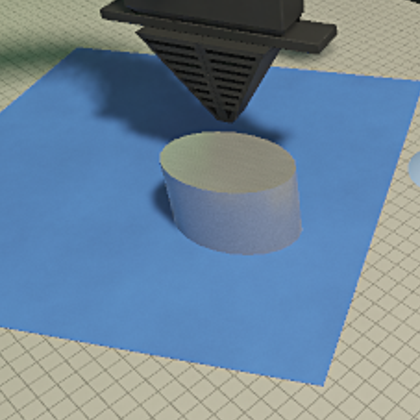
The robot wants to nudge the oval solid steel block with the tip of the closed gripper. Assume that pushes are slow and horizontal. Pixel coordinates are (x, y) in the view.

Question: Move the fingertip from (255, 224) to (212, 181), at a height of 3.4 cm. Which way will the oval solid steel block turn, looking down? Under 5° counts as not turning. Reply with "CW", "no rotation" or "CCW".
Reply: CW
